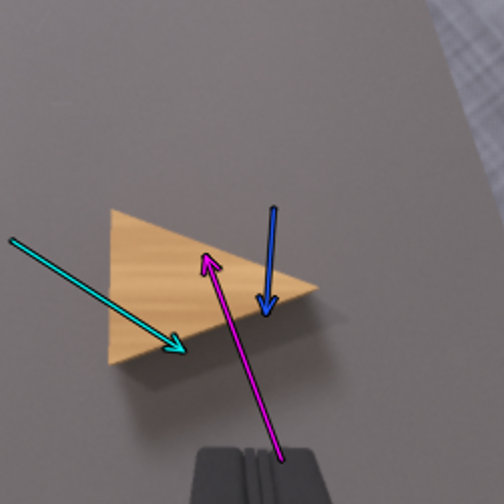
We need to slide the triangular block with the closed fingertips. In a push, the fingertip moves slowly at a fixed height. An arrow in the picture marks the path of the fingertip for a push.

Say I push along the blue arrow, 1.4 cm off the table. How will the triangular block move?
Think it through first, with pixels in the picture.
The push goes from (273, 208) to (266, 313).
In the picture, it goes mostly down.
The center of mass is at (180, 289).
The push's line passes right of the center of mass.
Pushing down, right of the center of mass, turns it clockwise.
Answer: It slides, and turns clockwise by about 40° (seen from above).
